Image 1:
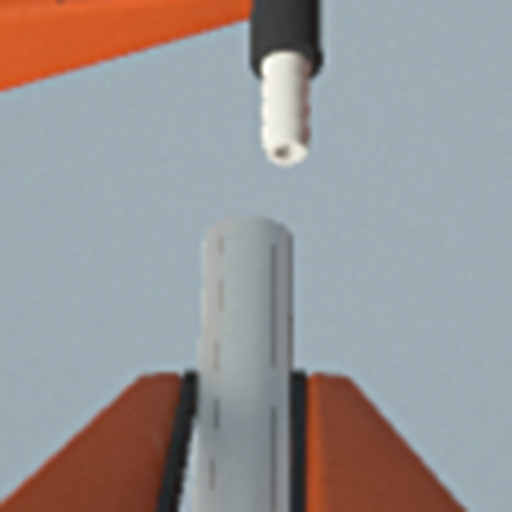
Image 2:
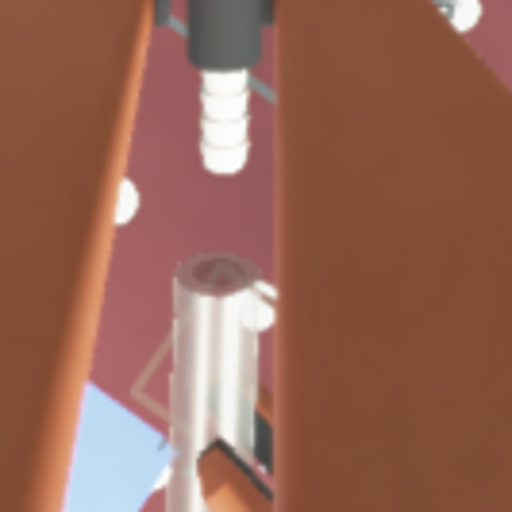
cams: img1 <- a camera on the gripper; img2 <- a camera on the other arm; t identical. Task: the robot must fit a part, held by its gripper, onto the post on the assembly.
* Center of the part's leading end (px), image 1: (249, 237)
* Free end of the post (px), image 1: (286, 152)
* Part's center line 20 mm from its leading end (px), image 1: (245, 390)
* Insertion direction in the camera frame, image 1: [0.00, -0.81, 0.58]
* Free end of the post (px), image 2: (224, 163)
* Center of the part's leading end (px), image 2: (218, 272)
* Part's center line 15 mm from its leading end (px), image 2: (213, 384)
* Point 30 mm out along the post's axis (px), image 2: (223, 383)
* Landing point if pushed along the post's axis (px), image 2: (218, 179)
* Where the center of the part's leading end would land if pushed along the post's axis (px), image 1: (250, 154)
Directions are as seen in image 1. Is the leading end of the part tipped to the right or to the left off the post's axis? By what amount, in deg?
1° right
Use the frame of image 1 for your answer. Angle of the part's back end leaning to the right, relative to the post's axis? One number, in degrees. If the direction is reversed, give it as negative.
-1
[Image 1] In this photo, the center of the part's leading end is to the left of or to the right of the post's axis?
Left
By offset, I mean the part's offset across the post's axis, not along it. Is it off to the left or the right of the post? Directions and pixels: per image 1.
left
